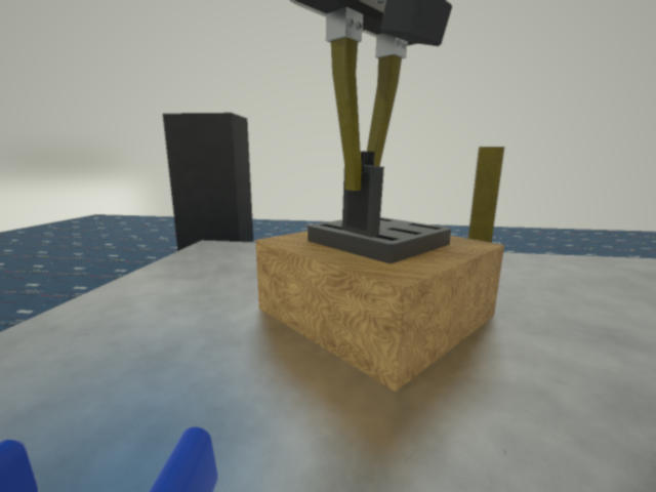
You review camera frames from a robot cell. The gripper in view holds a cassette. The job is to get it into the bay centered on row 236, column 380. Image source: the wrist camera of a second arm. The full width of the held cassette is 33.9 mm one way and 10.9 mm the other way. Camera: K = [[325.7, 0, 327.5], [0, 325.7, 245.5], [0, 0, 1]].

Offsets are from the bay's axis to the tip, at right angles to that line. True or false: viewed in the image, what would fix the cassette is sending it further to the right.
True
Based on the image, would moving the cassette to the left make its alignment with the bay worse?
Yes
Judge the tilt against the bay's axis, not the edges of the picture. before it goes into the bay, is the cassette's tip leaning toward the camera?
no
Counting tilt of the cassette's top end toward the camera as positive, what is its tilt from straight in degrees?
3°
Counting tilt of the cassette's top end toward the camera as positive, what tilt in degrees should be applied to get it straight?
-3°
